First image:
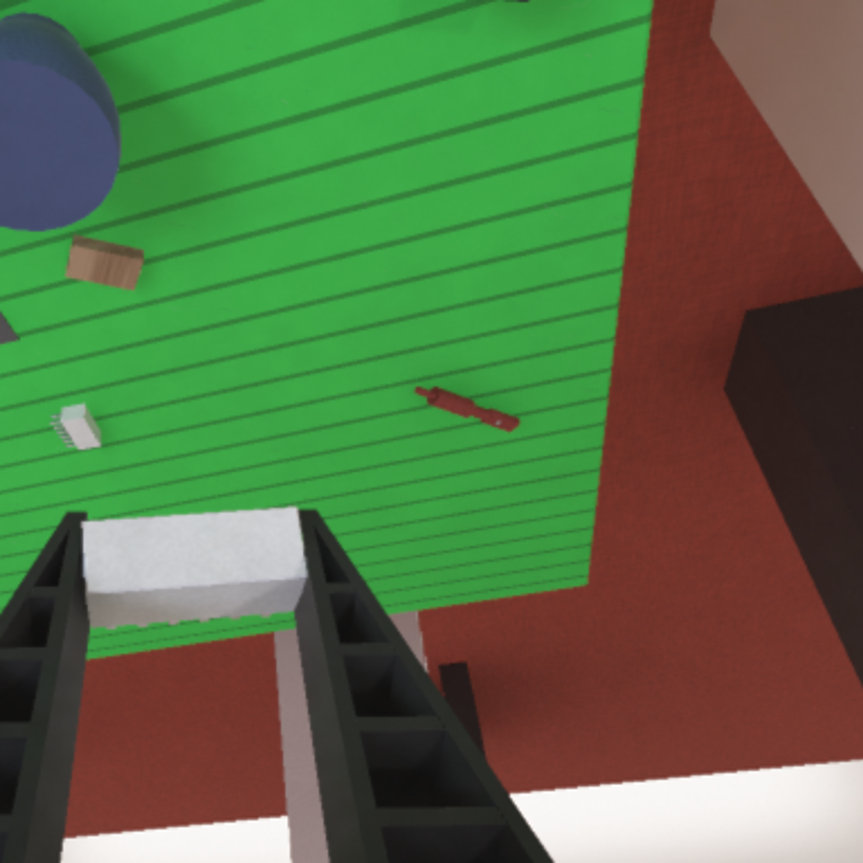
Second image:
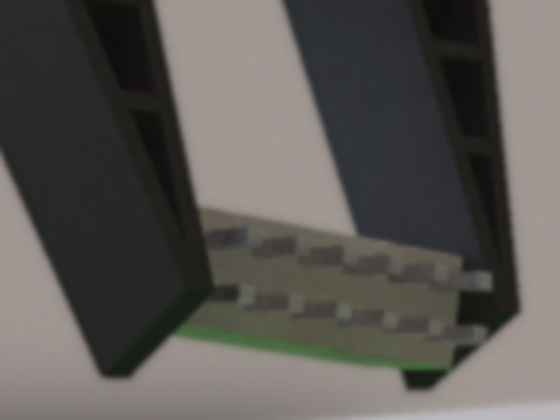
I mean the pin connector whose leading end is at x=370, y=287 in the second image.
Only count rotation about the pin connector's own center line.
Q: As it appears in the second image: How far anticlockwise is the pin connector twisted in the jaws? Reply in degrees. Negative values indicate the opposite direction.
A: -5

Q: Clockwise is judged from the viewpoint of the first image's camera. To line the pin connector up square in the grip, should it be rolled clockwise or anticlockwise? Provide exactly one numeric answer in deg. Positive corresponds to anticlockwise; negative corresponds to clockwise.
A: -5
